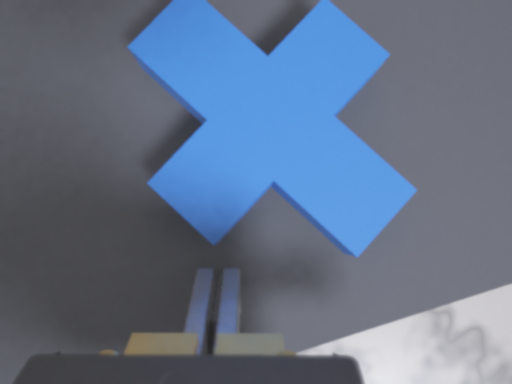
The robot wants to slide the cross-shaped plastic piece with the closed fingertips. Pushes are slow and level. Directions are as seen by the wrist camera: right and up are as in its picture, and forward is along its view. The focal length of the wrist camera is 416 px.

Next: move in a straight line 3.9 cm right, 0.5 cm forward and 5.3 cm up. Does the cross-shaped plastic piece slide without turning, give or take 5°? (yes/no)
no

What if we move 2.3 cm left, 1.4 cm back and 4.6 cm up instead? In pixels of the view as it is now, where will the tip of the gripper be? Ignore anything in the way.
(135, 142)
